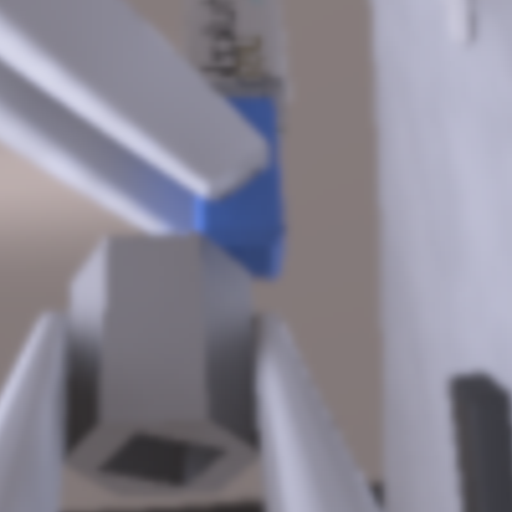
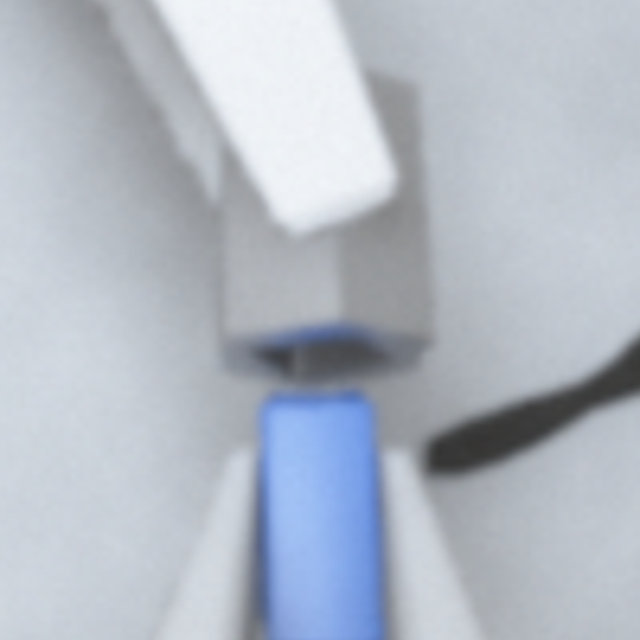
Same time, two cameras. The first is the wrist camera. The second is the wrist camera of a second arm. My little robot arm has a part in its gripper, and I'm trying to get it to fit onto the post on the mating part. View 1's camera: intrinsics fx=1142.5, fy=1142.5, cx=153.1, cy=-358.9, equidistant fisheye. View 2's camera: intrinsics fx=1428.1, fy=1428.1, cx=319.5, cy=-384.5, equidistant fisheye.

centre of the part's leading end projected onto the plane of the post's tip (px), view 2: [324, 376]
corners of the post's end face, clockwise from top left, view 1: [206, 243], [279, 242], [274, 283], [205, 284]
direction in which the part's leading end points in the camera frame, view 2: [0.03, 0.69, -0.73]
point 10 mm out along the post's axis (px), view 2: [313, 322]
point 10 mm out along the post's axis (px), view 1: [243, 317]
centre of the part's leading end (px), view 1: [160, 278]
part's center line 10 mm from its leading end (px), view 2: [320, 274]
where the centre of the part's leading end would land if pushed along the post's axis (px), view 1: [160, 266]
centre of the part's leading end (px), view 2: [323, 357]
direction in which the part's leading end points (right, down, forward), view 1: [0.00, -0.37, 0.93]
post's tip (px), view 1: [241, 263]

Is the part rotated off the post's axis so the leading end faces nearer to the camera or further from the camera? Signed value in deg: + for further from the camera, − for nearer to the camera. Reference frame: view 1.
0.0

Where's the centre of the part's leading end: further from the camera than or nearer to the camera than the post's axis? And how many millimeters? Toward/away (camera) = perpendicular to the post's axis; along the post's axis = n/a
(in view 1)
further, 0.3 mm

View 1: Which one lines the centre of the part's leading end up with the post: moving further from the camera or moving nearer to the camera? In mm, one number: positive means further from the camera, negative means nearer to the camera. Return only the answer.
-0.3

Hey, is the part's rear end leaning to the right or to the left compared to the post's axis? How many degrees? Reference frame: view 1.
right, 1.2 degrees

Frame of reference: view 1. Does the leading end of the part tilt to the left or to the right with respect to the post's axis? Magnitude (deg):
left, 1.2 degrees
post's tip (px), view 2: [315, 401]
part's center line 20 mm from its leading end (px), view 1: [161, 389]
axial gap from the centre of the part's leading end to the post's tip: 2.2 mm

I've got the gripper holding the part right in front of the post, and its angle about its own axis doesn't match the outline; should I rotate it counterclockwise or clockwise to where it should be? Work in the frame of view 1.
Rotate it 24.9° counterclockwise.

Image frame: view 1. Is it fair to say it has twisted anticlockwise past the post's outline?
No
